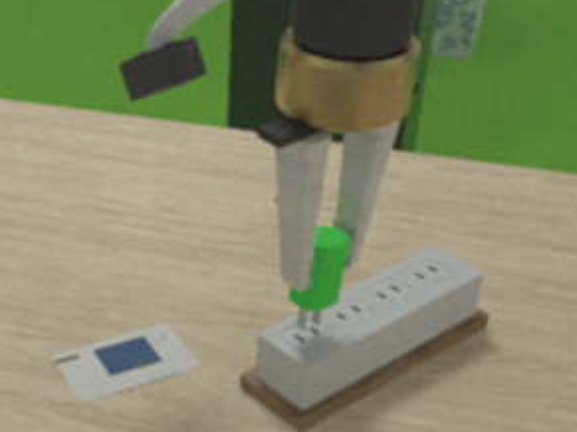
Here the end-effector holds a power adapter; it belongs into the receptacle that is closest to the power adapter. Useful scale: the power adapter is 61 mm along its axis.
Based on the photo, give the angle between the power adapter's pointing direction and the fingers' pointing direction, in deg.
8°

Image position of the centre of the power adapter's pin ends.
[307, 326]

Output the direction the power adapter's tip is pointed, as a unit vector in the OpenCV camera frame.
[-0.07, 0.82, 0.57]

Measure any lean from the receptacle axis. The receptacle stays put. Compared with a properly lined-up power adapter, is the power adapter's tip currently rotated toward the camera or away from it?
The tip is rotated 6° toward the camera.

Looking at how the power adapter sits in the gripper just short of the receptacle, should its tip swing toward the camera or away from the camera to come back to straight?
Its tip should swing 6° away from the camera.

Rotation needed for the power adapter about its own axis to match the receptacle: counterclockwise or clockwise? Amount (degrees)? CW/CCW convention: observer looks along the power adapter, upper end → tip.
Unclear from this view: somewhere between 27° clockwise and 7° counterclockwise. I'd look again from closer, or from another side.

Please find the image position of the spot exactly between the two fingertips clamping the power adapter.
[319, 272]

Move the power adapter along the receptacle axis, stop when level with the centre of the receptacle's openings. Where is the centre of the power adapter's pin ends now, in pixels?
[306, 335]

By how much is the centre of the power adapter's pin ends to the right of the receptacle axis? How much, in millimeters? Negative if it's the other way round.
0.0

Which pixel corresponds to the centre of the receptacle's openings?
[306, 334]

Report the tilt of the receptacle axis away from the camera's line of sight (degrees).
54°

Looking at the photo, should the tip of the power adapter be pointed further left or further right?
It should be pointed further right.

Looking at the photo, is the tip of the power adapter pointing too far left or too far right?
It's pointing too far left.

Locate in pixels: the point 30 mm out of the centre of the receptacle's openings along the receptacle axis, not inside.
[310, 293]
